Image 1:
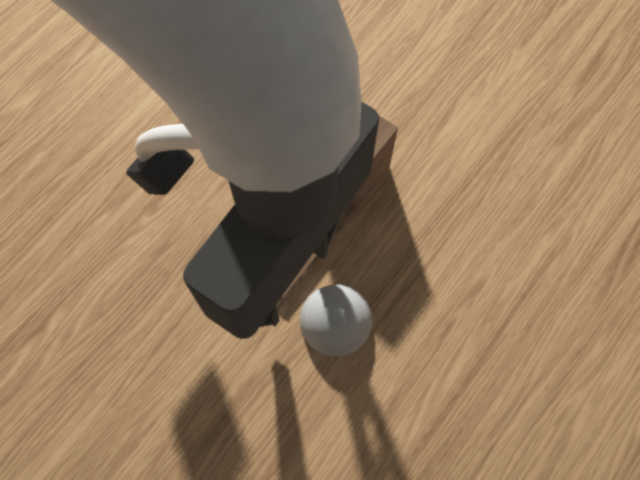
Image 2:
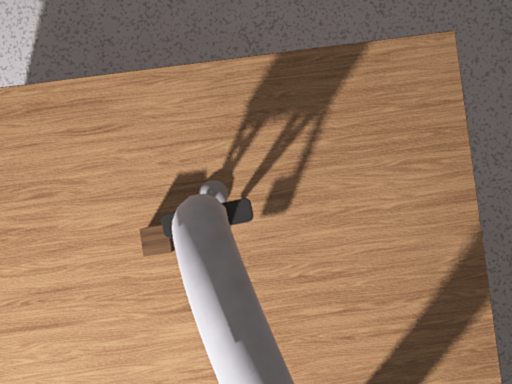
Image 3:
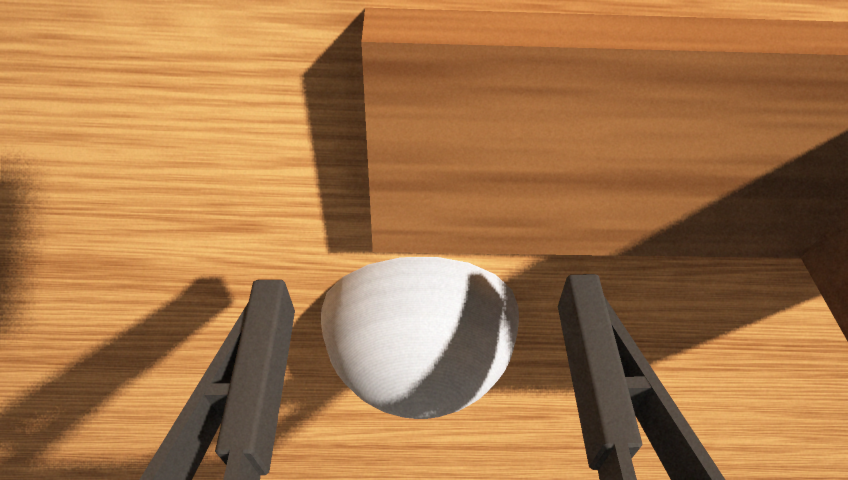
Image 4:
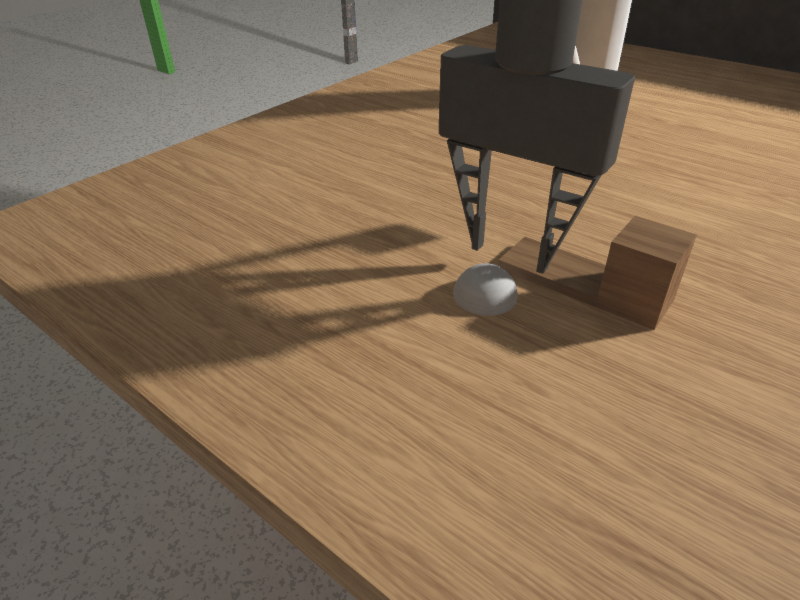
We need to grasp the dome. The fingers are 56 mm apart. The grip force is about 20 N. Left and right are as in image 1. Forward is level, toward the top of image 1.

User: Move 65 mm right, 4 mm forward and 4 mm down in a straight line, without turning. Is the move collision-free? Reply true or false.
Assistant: false
